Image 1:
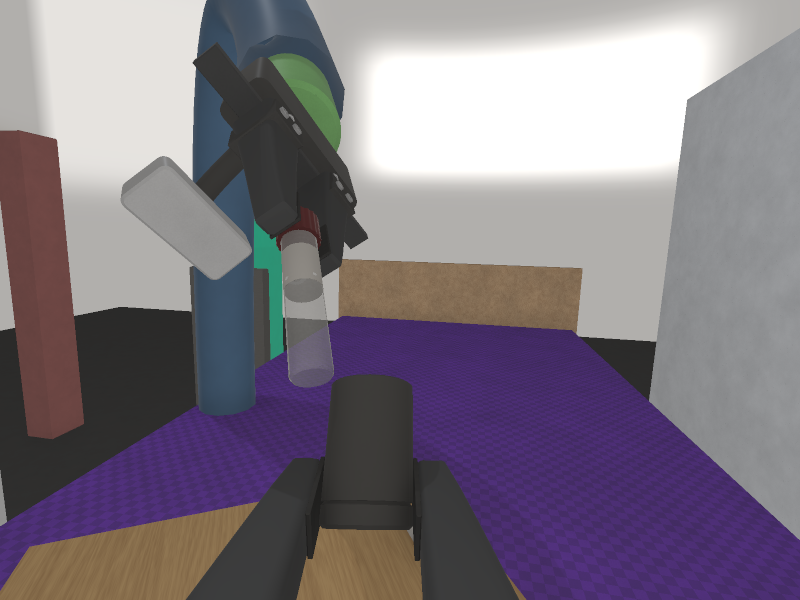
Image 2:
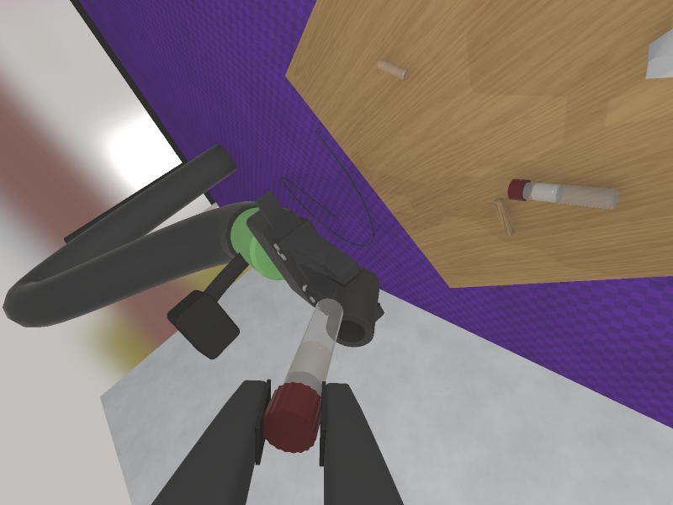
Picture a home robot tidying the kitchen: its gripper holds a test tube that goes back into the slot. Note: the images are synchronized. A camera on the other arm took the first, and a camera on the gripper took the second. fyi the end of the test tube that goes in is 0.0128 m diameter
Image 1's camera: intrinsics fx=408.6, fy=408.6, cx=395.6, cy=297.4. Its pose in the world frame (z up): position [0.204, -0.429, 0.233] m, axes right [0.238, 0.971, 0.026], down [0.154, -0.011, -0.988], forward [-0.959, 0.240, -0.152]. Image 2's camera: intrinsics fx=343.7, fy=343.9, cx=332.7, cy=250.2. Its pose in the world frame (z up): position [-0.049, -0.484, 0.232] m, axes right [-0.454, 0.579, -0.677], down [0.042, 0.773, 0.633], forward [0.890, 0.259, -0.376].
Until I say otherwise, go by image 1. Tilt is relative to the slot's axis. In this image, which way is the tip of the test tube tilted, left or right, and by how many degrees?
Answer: Right, 12 degrees

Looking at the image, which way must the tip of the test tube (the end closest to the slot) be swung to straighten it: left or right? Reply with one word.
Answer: left

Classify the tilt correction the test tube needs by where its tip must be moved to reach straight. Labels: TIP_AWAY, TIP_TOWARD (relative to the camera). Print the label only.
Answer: TIP_AWAY

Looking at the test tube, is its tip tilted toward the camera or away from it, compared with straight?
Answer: toward
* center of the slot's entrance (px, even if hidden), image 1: (372, 386)
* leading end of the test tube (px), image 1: (312, 378)
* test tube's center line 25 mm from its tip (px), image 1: (305, 307)
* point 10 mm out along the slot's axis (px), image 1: (373, 353)
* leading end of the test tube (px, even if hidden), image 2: (329, 309)
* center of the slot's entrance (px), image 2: (349, 331)
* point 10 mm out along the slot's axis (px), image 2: (346, 349)
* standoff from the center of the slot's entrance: 1.6 mm
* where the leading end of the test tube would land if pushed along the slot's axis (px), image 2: (330, 307)
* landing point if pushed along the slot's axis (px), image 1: (311, 383)
